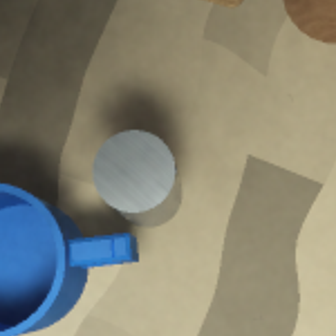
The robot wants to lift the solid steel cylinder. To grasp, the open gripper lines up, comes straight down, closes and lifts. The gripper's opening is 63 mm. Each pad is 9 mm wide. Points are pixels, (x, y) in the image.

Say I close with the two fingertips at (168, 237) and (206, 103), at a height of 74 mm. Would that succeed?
No.
